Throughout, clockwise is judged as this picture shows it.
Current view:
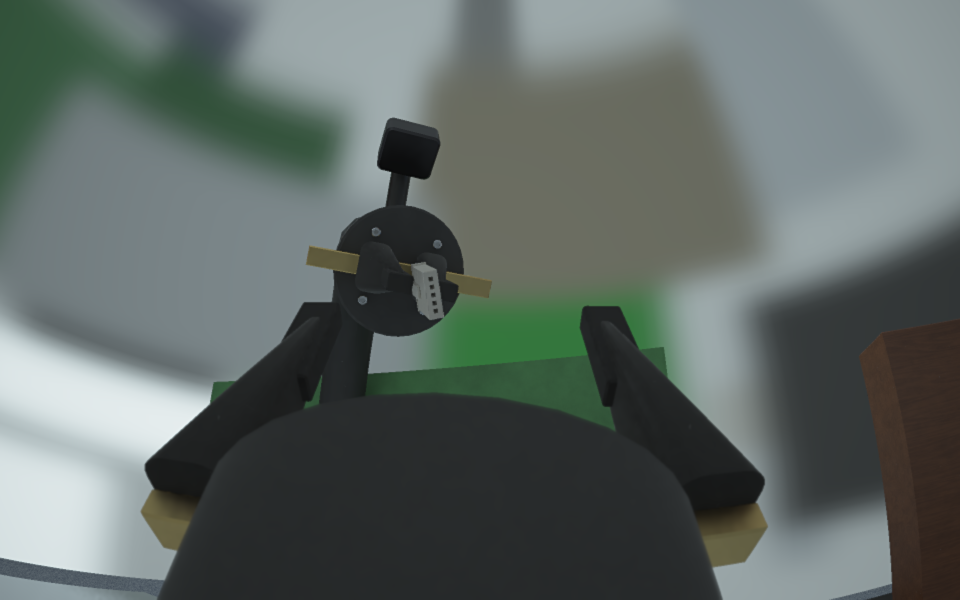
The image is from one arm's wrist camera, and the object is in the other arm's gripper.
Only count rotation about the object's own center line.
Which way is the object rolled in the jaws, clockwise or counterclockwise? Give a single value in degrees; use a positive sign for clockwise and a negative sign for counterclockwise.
-21

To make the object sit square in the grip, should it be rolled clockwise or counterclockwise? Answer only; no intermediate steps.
Clockwise

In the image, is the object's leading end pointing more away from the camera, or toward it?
Toward
